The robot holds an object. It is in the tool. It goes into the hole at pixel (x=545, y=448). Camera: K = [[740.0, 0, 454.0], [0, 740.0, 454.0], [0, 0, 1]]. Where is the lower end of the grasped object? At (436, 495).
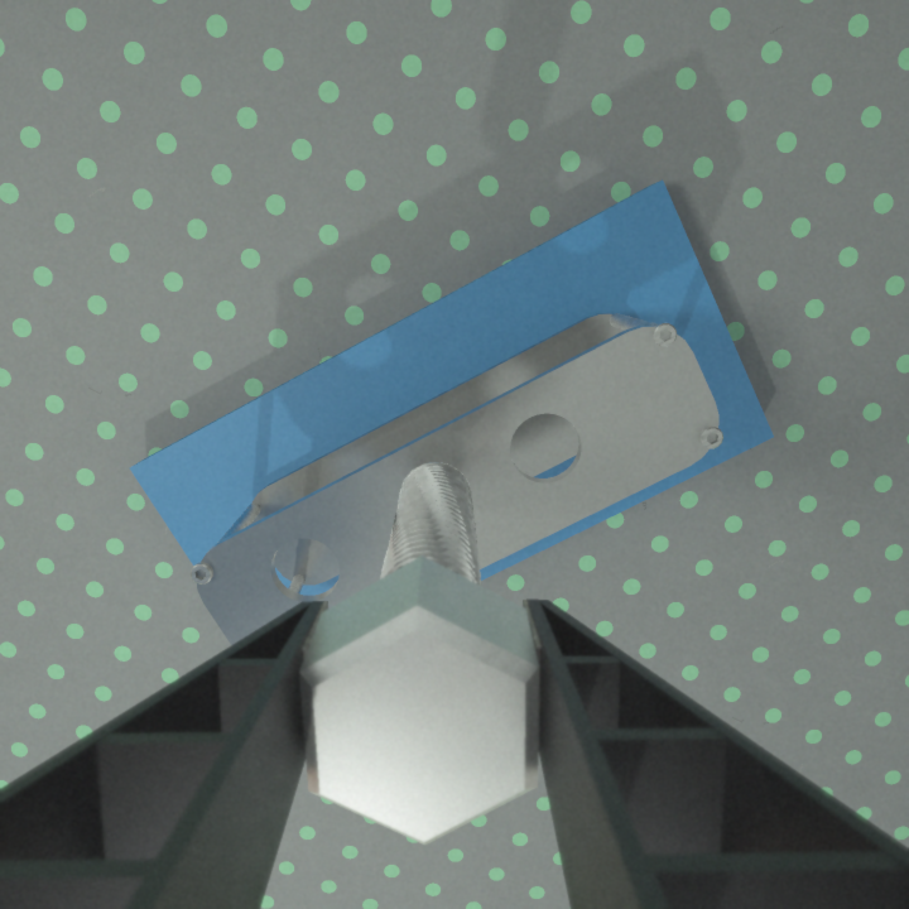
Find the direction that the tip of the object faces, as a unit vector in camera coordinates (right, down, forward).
[-0.01, -0.24, 0.97]
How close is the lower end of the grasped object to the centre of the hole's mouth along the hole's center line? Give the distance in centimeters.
2.16 cm
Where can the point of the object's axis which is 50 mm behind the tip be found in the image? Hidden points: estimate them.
(431, 565)
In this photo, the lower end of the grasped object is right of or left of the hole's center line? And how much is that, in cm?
left, 3.25 cm
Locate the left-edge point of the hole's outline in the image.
(510, 448)
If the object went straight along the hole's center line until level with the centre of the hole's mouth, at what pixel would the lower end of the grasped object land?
(437, 474)
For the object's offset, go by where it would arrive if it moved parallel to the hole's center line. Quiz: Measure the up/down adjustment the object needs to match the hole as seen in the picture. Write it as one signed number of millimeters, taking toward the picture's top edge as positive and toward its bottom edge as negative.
+8.0 mm
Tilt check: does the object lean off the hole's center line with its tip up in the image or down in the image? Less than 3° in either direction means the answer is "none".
none
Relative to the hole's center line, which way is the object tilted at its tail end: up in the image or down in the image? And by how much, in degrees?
0°
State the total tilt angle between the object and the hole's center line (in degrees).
0°
